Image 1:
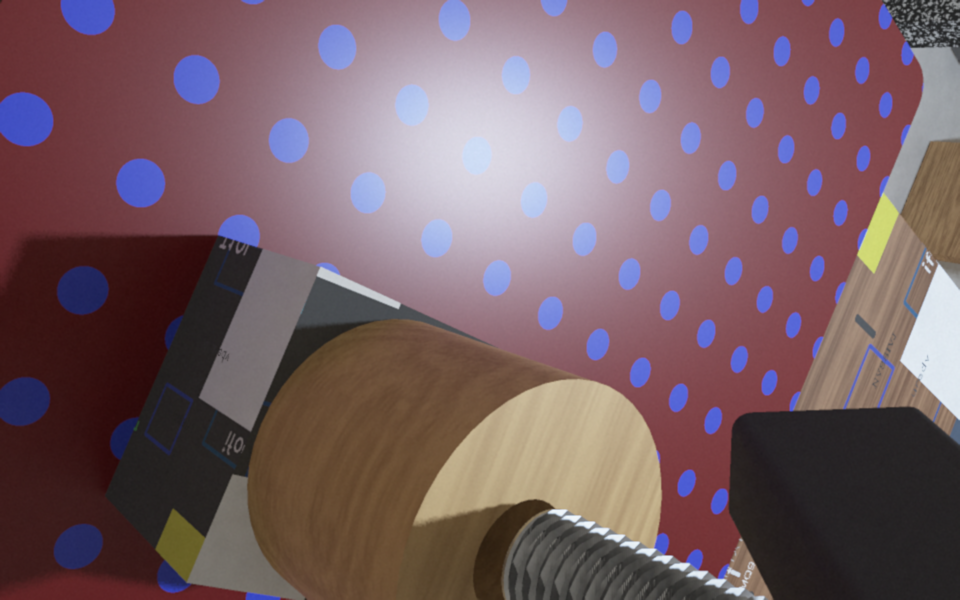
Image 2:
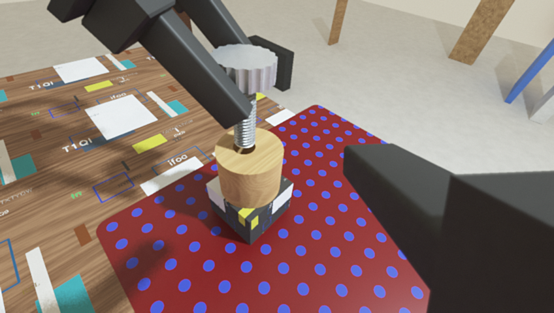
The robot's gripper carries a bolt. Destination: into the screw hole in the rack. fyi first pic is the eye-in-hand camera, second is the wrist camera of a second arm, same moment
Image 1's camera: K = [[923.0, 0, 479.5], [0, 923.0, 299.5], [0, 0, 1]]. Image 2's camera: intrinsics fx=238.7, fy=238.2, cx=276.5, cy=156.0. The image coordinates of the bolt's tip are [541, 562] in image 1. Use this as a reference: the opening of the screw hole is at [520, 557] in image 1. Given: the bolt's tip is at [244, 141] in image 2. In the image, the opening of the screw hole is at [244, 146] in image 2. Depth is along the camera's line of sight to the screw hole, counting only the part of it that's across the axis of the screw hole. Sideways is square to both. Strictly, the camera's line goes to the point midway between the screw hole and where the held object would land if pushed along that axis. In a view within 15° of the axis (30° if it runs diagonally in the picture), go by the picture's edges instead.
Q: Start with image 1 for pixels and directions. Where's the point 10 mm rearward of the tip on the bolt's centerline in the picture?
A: [595, 590]

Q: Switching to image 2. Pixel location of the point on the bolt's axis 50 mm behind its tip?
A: [244, 78]

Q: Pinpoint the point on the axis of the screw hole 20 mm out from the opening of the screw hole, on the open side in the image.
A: [243, 125]

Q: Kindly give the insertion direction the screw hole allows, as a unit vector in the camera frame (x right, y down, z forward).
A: [-0.07, 0.70, 0.71]

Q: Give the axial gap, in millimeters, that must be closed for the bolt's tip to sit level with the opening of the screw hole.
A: 4.1 mm

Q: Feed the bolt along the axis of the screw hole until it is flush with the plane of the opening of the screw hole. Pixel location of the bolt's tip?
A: [244, 145]

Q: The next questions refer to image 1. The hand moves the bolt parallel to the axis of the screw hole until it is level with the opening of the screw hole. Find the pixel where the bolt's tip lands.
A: [521, 550]

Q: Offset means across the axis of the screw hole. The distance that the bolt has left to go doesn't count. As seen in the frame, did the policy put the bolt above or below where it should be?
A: Above

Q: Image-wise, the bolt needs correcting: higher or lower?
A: Lower

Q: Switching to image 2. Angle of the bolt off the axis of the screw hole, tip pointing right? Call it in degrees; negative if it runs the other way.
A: -1

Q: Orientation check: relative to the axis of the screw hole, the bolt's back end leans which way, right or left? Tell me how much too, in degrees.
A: Right, 1°
